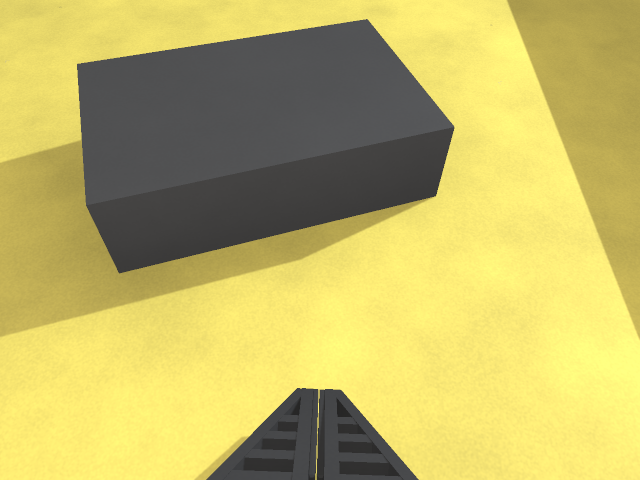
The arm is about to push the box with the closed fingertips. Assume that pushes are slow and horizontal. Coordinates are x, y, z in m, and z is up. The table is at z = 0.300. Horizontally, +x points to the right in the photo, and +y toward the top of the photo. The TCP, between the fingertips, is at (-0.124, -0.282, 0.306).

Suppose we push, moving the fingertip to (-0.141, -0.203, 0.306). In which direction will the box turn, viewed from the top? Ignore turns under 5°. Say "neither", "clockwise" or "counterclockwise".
neither
